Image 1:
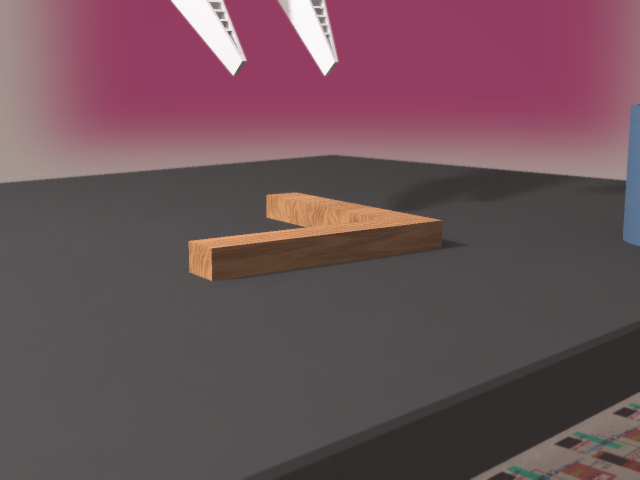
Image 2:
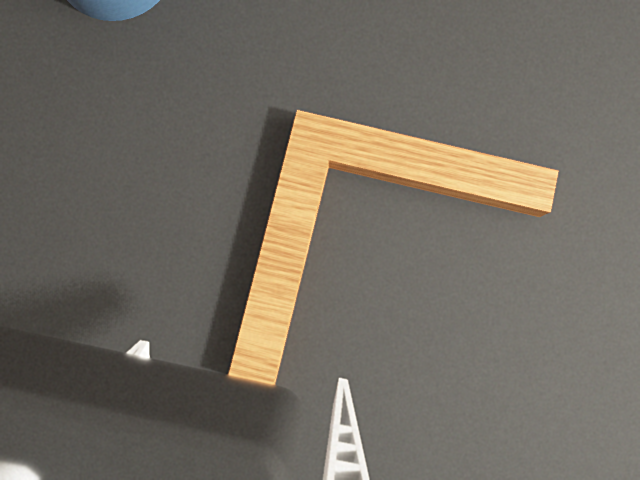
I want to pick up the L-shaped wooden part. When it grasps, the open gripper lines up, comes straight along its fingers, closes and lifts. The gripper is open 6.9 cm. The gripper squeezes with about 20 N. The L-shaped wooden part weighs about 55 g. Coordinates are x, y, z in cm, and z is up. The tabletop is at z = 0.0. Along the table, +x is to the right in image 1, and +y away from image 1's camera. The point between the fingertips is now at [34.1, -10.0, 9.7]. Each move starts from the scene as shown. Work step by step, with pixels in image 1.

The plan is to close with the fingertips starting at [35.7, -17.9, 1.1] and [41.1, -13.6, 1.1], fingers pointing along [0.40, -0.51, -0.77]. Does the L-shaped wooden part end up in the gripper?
Open fingertips: [310, 221] and [399, 210]
Their height above the table: 1.1 cm
Way in: clear.
The fingers overlap it by 1.1 cm from their tips.
Width at the pads: 2.3 cm
Once gripped, the pads press on it head-on.
Weight: about 55 g
Center of mass: [329, 230]
The pads can hold that.
Answer: Yes.

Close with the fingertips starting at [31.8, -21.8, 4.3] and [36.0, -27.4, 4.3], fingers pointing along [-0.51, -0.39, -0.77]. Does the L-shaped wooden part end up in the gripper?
Open fingertips: [235, 173] and [315, 186]
Their height above the table: 4.3 cm
Way in: clear.
Between the pads: nothing. They close 3.0 cm short of it.
Answer: No
